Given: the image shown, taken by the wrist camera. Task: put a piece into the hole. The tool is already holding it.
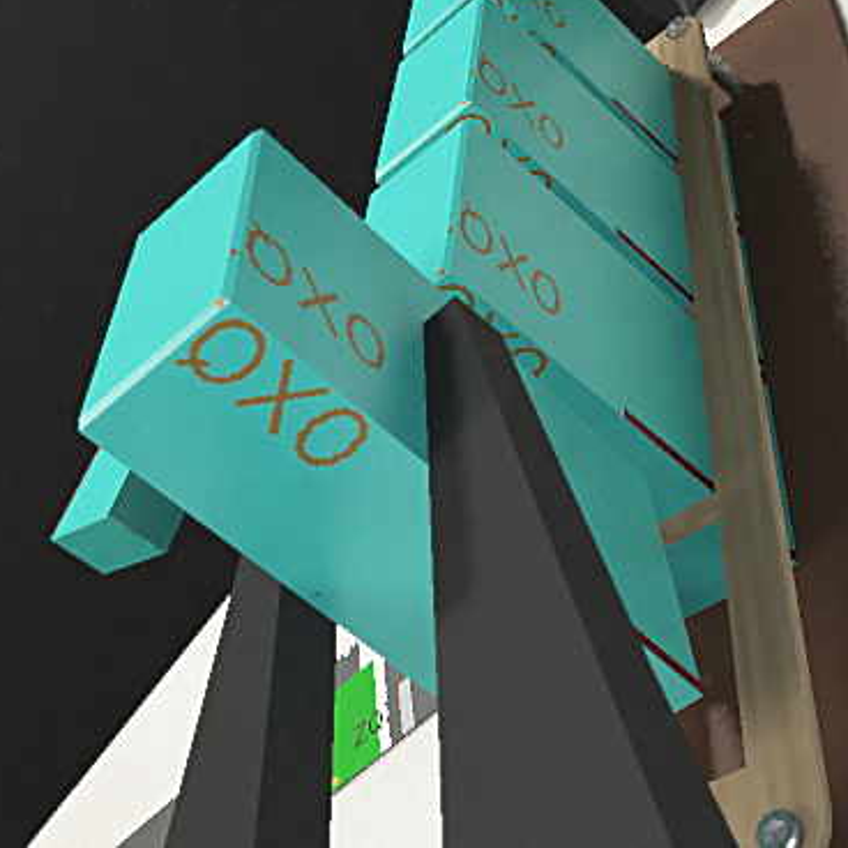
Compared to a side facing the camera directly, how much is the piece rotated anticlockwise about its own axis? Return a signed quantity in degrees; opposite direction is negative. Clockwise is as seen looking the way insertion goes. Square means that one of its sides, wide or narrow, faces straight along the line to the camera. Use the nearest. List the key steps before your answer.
Across its tip, its midline runs from (545, 661) to (670, 580)
Square to the camera, that would run from (557, 686) to (655, 558)
So it's rolled about 28° clockwise
=> -28
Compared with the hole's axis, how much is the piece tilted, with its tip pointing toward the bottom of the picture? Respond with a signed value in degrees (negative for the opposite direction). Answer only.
2
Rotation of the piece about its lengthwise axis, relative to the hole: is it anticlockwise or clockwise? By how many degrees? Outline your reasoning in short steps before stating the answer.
Across its tip, its midline runs from (545, 661) to (670, 580)
Matched to the hole, that would run from (544, 650) to (671, 591)
So it's rolled about 10° anticlockwise
=> 10° anticlockwise
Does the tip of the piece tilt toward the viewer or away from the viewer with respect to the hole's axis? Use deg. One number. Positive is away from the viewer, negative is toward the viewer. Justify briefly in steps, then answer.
If it were straight, the piece would be seen about 53° from end-on
It's seen about 51° from end-on
Its tail end leans 53 - 51 = 2° toward the viewer, so its tip points away from the viewer
=> 2
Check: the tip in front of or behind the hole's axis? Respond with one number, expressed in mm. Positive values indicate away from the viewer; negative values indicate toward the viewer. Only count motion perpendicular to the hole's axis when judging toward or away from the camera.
-1.7
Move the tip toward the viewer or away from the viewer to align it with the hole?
away
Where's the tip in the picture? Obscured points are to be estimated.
(606, 621)
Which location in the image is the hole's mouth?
(659, 660)
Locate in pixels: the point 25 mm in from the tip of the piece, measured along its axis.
(479, 516)
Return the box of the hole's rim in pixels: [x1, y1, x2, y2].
[591, 510, 746, 829]
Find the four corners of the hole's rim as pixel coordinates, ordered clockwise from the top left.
(591, 577), (717, 510), (746, 767), (593, 829)
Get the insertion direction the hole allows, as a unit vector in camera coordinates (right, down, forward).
[0.72, 0.60, 0.34]
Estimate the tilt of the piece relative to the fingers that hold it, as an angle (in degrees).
90
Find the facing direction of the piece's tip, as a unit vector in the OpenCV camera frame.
[0.69, 0.63, 0.35]
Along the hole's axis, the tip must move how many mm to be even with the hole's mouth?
12.0 mm
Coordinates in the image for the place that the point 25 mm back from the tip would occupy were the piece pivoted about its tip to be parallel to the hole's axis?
(473, 521)
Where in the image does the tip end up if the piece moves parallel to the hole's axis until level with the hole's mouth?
(665, 666)
